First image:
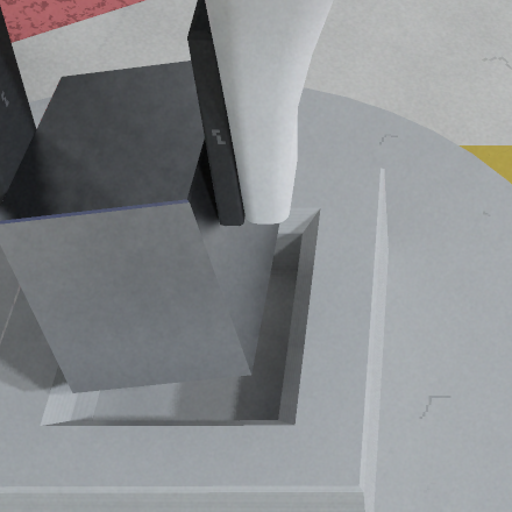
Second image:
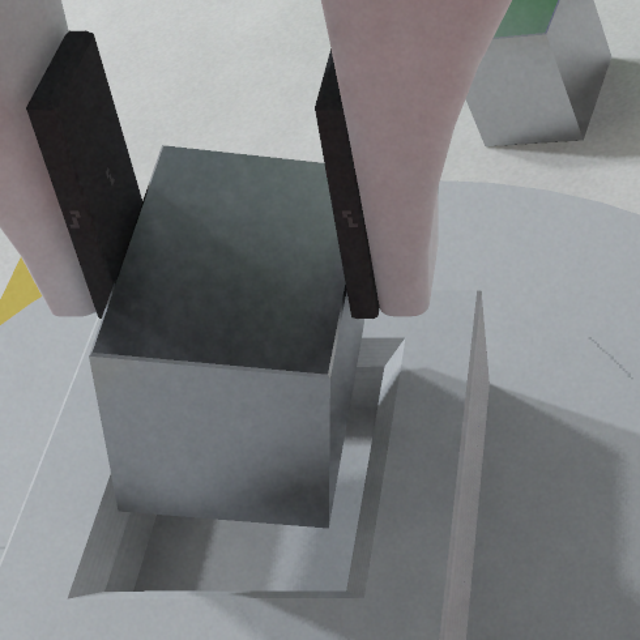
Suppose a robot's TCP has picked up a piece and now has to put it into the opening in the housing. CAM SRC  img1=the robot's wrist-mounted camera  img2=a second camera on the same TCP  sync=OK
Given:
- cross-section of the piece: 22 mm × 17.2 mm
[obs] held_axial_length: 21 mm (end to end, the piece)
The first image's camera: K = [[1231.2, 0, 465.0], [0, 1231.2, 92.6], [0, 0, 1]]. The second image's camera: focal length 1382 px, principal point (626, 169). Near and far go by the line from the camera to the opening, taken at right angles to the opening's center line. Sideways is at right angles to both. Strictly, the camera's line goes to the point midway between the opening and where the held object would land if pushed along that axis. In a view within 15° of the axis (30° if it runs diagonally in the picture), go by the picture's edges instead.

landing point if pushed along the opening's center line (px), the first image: (189, 323)

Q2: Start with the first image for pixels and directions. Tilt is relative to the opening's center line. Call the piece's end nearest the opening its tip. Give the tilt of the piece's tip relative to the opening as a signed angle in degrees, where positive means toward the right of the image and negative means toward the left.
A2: +7°

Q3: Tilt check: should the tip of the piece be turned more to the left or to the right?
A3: left
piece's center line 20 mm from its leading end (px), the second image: (241, 264)

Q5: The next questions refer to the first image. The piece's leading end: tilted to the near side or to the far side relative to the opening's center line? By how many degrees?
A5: near side, 7°
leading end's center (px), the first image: (184, 301)

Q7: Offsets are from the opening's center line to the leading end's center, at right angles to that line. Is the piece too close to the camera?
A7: Yes.

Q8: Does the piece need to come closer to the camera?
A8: No.
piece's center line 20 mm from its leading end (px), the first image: (123, 145)
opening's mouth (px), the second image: (251, 456)
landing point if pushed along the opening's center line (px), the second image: (256, 437)
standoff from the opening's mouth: 3.5 mm
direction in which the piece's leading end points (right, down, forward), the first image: [0.15, 0.81, 0.57]
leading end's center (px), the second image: (250, 412)
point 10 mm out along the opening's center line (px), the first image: (178, 240)
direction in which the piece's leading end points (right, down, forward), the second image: [-0.16, 0.70, 0.69]
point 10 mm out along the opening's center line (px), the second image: (231, 381)
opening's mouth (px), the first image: (192, 307)
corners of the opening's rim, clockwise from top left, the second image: (173, 352), (382, 352), (343, 576), (98, 577)

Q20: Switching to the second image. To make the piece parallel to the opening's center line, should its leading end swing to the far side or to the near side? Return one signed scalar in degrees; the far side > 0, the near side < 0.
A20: -8

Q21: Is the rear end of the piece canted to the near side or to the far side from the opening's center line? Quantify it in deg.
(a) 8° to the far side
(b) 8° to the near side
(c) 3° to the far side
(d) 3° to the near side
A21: b
